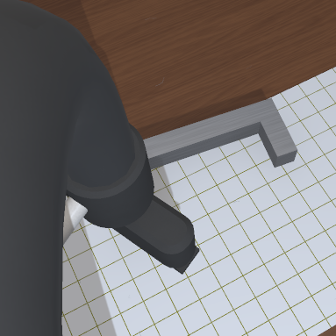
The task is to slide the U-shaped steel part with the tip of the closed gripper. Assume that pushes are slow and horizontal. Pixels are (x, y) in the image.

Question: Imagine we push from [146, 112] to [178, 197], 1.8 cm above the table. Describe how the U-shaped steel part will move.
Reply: It slides, and turns counterclockwise by about 35° (seen from above).
